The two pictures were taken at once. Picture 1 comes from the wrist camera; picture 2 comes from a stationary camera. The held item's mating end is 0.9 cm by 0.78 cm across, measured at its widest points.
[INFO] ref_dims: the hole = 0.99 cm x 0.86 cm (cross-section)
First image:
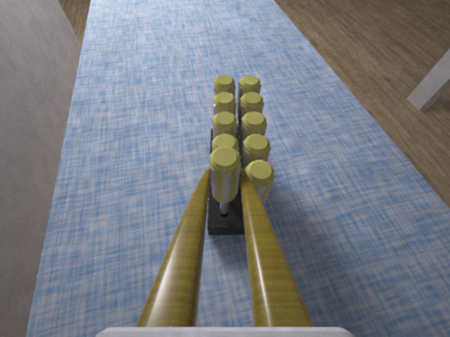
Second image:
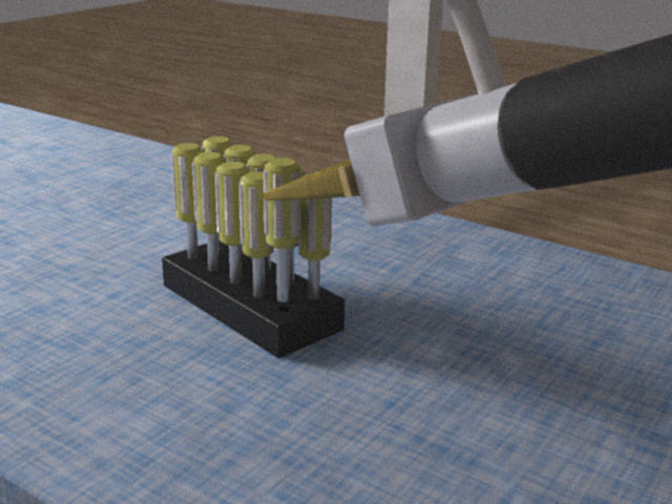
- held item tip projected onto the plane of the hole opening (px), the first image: (224, 213)
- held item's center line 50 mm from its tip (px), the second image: (282, 238)
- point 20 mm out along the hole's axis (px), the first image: (224, 206)
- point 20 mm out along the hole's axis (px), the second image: (284, 284)
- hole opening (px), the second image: (284, 309)
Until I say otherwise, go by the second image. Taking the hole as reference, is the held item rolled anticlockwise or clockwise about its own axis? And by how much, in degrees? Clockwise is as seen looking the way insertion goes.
Unclear from this view: probably between 28.0° clockwise and 4.0° anticlockwise. I'd look again from closer, or from another side.
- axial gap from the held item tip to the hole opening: 7.5 mm
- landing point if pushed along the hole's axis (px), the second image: (283, 309)
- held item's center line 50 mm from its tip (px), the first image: (224, 191)
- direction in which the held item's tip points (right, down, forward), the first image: [-0.01, 0.55, 0.84]
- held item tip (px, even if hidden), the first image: (224, 211)
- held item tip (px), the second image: (283, 300)
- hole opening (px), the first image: (224, 213)
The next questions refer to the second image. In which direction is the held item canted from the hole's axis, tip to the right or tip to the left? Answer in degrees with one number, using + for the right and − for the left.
0.0
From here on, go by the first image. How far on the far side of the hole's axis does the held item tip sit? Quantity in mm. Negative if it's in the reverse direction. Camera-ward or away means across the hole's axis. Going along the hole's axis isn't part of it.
0.4
